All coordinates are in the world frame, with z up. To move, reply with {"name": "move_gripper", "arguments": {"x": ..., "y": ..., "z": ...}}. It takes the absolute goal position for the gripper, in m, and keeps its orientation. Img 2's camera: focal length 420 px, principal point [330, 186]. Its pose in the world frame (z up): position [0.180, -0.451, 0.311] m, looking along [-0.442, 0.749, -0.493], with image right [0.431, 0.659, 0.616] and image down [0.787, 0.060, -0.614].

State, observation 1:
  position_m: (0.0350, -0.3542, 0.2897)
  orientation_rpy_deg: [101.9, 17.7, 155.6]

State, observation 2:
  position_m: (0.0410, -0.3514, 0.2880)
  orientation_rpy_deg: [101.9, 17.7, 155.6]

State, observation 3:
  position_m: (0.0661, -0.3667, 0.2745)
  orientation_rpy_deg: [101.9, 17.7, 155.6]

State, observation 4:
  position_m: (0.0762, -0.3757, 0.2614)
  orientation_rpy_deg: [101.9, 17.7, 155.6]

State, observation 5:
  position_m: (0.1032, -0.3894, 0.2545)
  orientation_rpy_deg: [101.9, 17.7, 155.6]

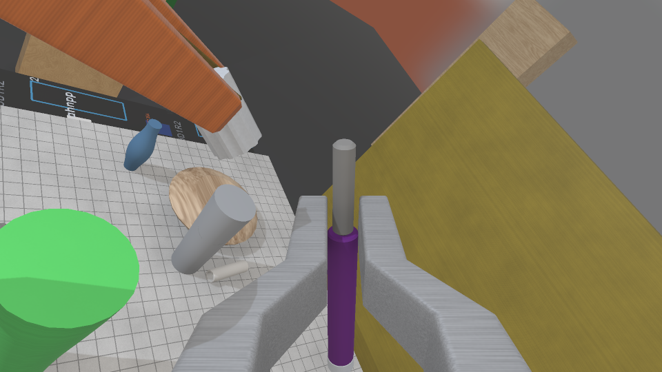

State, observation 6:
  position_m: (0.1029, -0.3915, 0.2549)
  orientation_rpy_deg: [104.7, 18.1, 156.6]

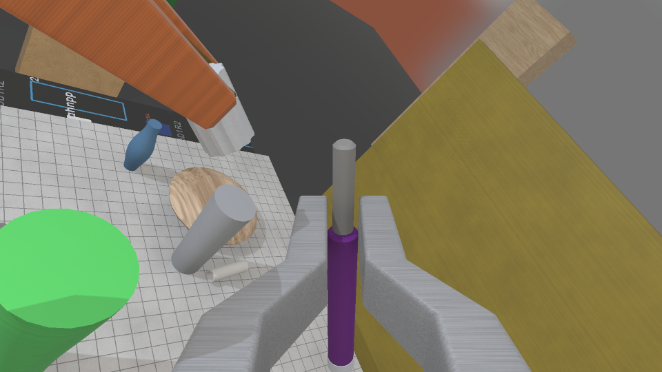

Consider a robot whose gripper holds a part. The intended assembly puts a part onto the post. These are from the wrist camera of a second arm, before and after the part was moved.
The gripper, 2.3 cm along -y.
{"name": "move_gripper", "arguments": {"x": 0.1029, "y": -0.4145, "z": 0.2549}}
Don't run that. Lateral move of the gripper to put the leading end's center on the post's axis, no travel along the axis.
{"name": "move_gripper", "arguments": {"x": 0.1101, "y": -0.3659, "z": 0.2732}}
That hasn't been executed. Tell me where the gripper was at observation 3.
(0.0661, -0.3667, 0.2745)
